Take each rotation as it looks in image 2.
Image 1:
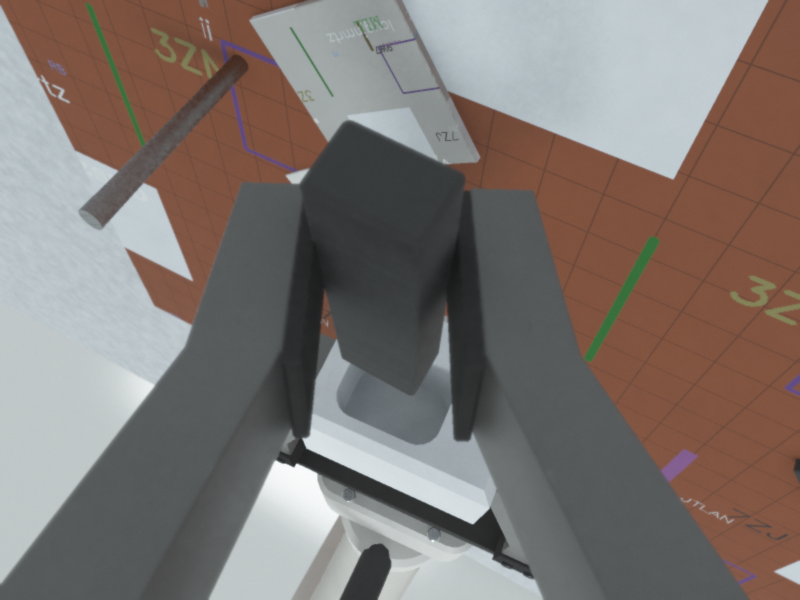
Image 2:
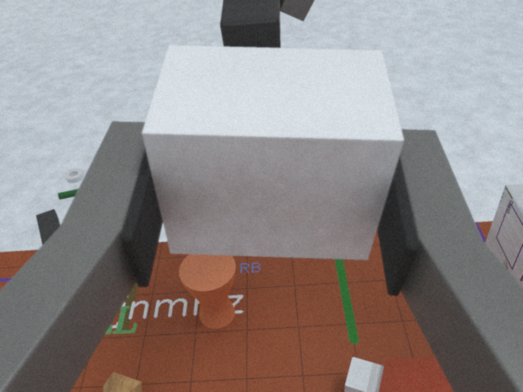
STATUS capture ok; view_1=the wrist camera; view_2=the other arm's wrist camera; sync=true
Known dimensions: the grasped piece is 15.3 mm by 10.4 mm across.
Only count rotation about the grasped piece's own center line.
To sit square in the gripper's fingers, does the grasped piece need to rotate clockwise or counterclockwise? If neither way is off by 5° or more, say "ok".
Clockwise
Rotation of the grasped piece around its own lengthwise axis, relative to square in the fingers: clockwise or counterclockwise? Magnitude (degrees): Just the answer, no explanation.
29° counterclockwise
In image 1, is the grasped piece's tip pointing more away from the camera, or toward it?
Away
